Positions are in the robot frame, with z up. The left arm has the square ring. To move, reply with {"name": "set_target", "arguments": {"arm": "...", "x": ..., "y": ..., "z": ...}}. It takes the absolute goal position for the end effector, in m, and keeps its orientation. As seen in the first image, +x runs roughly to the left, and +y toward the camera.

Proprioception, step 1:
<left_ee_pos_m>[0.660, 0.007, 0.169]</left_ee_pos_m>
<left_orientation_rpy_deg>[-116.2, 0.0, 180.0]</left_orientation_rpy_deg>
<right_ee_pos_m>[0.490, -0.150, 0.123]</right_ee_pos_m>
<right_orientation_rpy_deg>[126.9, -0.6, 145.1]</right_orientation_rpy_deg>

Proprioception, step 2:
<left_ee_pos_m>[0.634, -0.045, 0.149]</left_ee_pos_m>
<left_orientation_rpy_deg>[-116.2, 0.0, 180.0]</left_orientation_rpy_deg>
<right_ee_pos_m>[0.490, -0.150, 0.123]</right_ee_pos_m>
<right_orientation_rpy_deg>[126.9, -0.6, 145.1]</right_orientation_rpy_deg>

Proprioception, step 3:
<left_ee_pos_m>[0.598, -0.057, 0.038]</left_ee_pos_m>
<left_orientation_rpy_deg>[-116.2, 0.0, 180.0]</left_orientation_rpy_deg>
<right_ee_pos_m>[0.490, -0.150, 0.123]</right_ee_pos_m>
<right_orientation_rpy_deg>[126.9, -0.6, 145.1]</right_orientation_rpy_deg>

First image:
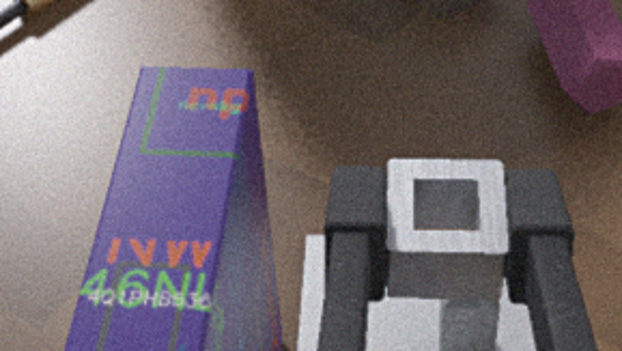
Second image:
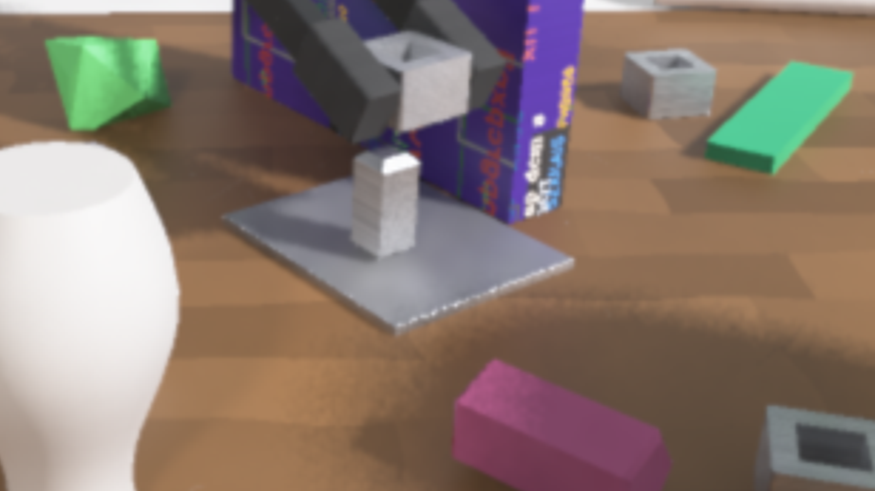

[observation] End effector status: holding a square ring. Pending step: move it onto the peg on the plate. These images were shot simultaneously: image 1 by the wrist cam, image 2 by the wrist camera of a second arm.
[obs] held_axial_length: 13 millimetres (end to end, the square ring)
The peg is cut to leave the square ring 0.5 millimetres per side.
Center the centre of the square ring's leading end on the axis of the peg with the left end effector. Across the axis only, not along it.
{"name": "set_target", "arguments": {"arm": "left", "x": 0.593, "y": -0.058, "z": 0.038}}

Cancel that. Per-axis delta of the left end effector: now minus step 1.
[-0.062, -0.064, -0.131]

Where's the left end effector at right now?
[0.598, -0.057, 0.038]
